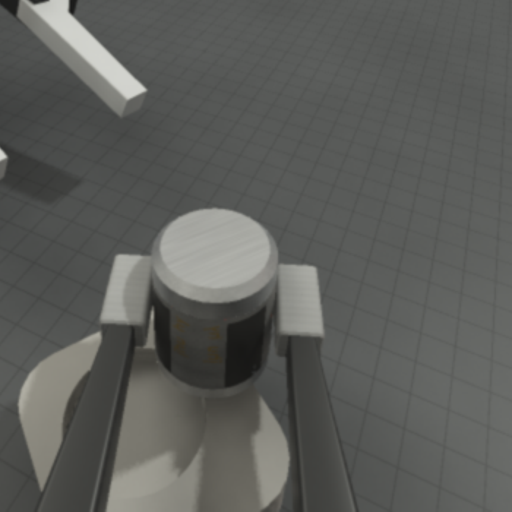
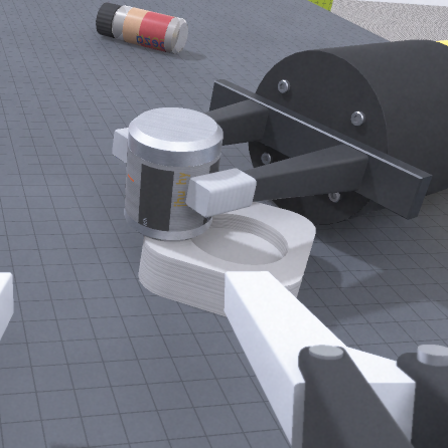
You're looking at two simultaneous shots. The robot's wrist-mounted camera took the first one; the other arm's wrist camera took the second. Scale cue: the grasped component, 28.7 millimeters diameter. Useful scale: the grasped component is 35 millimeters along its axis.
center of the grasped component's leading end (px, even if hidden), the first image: [212, 349]
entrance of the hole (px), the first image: [135, 415]
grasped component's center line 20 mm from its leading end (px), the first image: [213, 292]
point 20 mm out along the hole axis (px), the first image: [131, 366]
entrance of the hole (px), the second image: [237, 237]
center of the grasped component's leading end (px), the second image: [167, 220]
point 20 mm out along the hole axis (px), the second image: [250, 182]
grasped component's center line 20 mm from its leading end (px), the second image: [172, 167]
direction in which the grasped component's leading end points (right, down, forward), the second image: [-0.03, 0.83, 0.55]
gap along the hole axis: 1.4 mm
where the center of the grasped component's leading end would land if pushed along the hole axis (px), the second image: [167, 224]
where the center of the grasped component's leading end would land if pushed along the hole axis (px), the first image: [211, 352]
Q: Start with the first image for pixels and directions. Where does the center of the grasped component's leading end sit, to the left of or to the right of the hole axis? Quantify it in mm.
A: 18.7 mm right
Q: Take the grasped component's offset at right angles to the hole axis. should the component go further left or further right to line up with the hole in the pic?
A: further left
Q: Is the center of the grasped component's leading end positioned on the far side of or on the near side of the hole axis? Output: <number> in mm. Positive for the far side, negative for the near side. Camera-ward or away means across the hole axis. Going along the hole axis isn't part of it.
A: 14.2
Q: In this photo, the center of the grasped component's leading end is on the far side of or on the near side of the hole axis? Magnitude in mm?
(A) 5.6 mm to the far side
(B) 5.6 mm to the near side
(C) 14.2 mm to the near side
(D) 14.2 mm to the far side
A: D
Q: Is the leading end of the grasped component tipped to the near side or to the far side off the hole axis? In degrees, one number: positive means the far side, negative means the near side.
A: -6
